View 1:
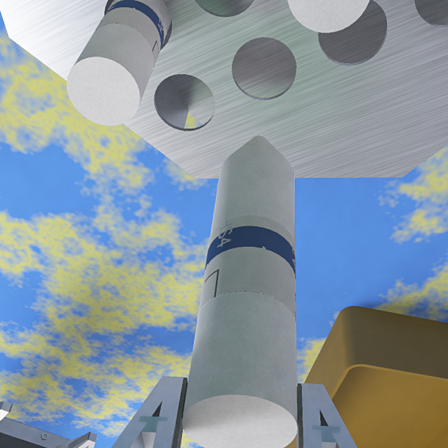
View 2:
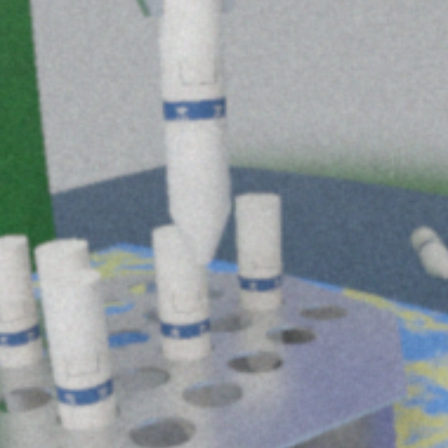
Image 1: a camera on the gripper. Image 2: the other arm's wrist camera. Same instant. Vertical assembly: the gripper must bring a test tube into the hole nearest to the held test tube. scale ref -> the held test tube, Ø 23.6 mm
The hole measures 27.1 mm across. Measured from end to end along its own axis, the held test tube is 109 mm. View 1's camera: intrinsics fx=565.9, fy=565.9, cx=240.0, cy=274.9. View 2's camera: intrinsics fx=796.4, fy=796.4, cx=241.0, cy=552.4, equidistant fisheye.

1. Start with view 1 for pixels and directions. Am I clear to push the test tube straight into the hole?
Yes. It's lined up and straight, so slide it straight in.
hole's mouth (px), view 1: [264, 69]
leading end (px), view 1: [259, 143]
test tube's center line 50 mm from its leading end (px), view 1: [252, 238]
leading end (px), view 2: [203, 261]
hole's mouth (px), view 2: [212, 393]
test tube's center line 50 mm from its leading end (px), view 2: [196, 140]
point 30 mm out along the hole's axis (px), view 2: [208, 329]
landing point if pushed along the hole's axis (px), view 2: [211, 393]
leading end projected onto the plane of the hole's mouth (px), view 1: [263, 67]
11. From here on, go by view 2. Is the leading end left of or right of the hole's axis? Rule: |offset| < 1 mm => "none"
none
